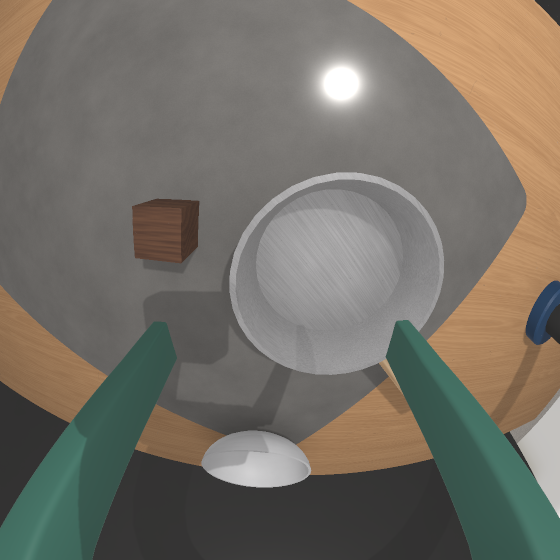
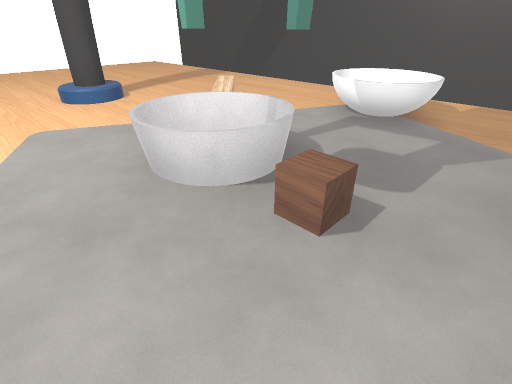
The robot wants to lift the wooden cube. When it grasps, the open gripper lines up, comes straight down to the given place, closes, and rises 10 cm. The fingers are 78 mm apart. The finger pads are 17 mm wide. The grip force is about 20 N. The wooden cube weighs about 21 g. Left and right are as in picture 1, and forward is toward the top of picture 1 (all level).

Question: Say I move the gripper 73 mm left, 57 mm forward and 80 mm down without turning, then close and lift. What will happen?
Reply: The fingers miss it, and close on air.

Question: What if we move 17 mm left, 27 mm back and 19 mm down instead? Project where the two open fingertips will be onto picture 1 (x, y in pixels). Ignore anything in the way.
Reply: [167, 358] and [328, 362]

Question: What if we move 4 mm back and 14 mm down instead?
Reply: [186, 328] and [376, 327]
